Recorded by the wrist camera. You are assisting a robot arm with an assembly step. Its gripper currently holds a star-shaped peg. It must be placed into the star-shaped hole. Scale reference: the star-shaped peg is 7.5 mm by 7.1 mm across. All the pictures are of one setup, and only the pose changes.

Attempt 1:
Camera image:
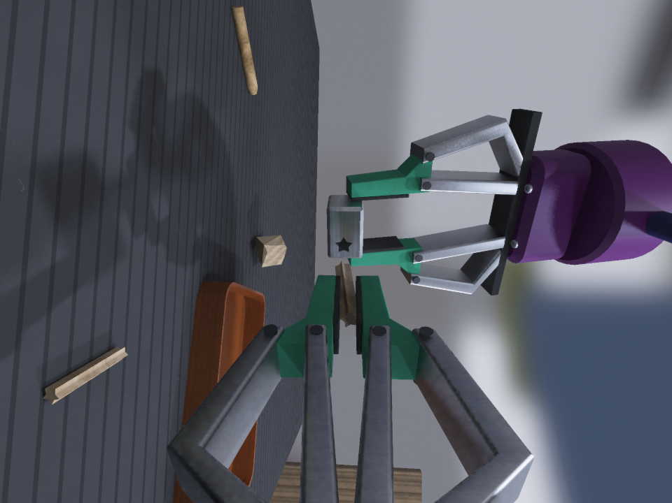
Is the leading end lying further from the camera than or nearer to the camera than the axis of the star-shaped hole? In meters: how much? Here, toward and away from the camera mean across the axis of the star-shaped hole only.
Further, 0.0045 m

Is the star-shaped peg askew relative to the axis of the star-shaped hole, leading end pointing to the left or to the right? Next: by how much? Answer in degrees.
Left, 4°

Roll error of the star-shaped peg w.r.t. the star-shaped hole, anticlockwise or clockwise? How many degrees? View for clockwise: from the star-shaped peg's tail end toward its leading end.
Anticlockwise, 9°

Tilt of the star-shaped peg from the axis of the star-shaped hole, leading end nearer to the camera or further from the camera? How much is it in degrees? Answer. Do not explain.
Further, 3°
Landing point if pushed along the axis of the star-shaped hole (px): (343, 252)
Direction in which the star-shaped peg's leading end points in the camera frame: [-0.04, -0.42, 0.91]

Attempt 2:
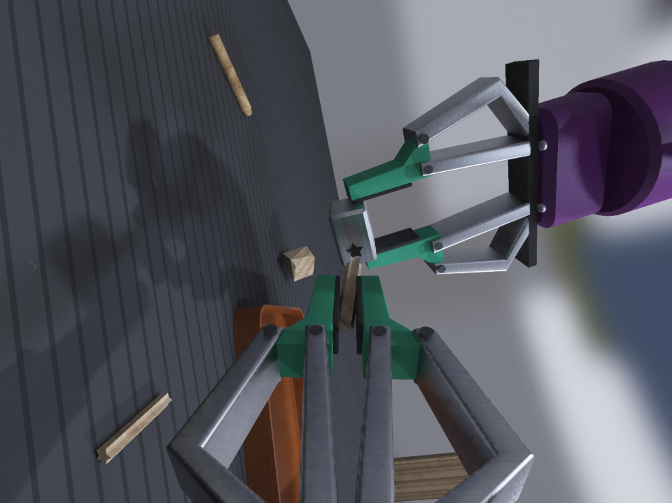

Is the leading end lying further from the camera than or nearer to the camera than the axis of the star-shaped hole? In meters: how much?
Further, 0.0027 m

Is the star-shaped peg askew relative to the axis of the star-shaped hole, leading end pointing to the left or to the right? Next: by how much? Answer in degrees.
Right, 6°

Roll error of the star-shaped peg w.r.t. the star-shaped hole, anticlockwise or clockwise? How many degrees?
Anticlockwise, 14°

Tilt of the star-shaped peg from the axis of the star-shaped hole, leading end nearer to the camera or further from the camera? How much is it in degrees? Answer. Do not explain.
Nearer, 3°
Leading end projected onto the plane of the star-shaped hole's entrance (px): (354, 255)
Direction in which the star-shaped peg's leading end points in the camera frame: [0.13, -0.52, 0.84]

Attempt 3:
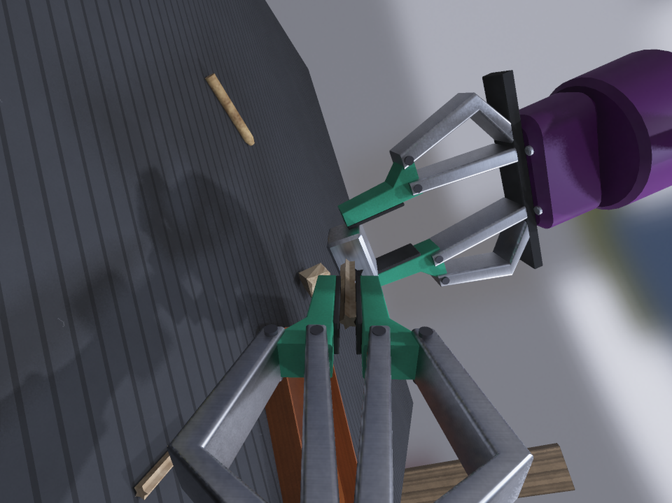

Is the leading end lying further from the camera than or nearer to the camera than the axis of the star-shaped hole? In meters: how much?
Nearer, 0.0093 m

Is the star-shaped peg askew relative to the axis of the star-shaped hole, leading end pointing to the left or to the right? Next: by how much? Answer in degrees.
0°

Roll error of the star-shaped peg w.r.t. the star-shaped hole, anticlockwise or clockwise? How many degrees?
Clockwise, 2°

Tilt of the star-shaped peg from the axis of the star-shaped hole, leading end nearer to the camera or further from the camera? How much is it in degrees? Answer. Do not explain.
0°
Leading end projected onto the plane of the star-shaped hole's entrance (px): (348, 259)
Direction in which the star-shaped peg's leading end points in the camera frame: [0.03, -0.46, 0.89]

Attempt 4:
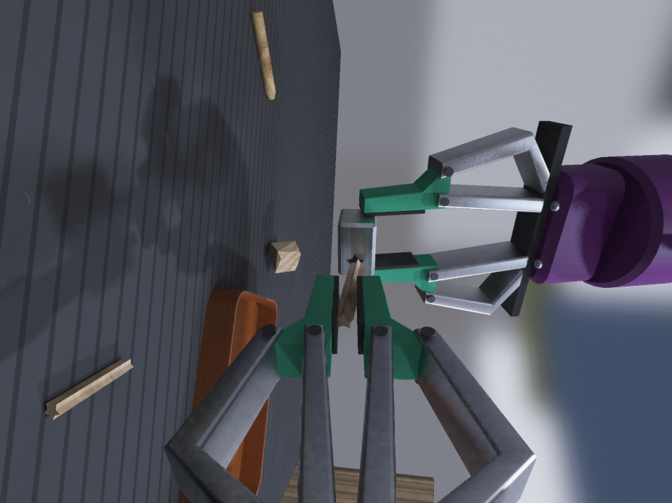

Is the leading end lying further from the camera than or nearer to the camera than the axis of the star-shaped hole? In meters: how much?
Nearer, 0.0006 m

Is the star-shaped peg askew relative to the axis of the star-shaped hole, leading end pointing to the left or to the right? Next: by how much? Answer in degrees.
Right, 5°

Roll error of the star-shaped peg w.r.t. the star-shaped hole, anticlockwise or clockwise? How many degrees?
0°

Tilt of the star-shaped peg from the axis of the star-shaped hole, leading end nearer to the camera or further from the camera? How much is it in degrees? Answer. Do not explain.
0°
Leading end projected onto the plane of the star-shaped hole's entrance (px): (358, 261)
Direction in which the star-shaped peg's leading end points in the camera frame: [0.18, -0.45, 0.88]

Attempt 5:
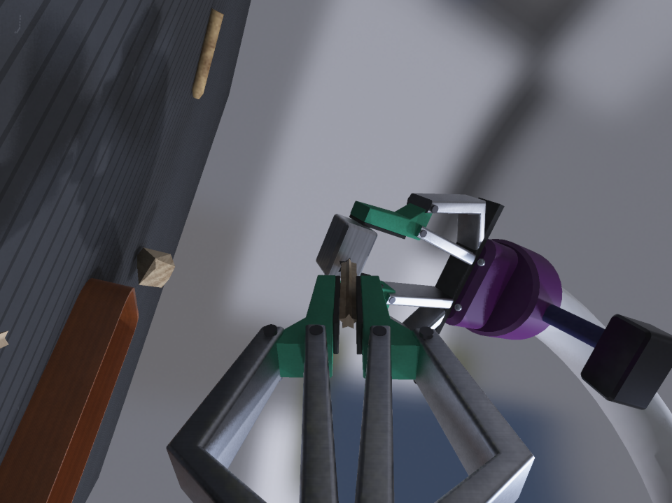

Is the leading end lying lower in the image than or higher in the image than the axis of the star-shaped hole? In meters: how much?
Higher, 0.0013 m

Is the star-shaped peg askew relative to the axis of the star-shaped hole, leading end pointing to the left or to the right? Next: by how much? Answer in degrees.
Right, 18°

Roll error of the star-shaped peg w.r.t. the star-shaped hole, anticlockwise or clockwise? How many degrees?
Anticlockwise, 22°

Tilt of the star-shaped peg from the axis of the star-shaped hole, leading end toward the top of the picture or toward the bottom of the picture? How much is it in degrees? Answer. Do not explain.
Up, 8°
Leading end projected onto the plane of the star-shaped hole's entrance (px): (347, 263)
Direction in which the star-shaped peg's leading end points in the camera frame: [0.03, -0.46, 0.89]

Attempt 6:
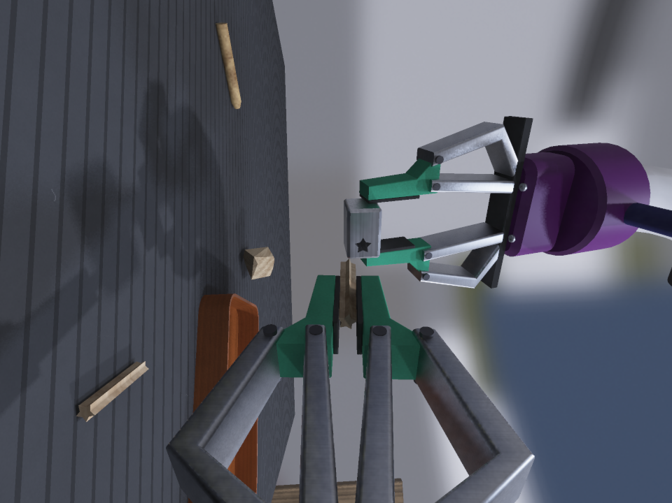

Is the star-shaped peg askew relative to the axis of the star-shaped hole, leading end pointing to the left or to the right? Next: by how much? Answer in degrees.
Right, 7°

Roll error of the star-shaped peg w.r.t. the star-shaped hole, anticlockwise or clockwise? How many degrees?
Clockwise, 11°

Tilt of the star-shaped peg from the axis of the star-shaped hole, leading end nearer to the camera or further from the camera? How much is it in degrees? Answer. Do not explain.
0°
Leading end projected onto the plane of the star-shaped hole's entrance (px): (343, 246)
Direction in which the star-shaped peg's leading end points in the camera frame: [0.03, -0.46, 0.89]

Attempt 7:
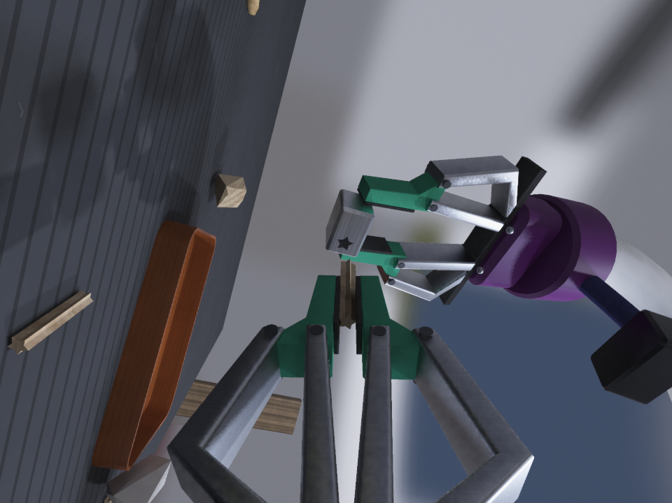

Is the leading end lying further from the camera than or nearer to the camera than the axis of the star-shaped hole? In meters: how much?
Nearer, 0.0016 m

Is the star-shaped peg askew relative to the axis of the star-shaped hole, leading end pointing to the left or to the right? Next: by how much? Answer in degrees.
Right, 2°

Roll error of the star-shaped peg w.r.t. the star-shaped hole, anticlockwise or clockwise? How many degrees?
Anticlockwise, 2°

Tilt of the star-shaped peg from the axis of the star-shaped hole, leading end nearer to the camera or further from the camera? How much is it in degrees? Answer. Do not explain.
Further, 10°
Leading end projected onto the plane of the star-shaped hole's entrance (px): (346, 241)
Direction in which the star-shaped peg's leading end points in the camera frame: [0.03, -0.46, 0.89]

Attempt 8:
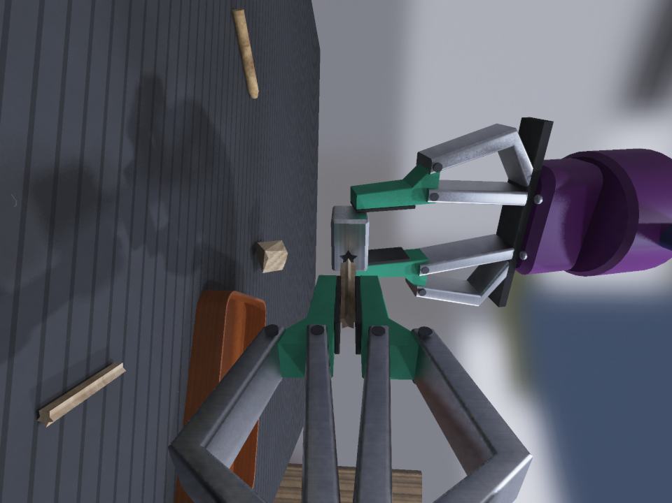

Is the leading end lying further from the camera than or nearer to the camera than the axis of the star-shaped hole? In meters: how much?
0.0000 m

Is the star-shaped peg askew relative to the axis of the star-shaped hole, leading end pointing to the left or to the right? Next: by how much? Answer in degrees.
0°

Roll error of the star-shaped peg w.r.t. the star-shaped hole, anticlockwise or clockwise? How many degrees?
0°

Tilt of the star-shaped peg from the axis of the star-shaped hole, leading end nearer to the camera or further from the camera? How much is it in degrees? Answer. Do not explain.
0°
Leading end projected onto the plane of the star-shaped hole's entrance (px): (348, 258)
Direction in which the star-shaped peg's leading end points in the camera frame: [0.03, -0.46, 0.89]
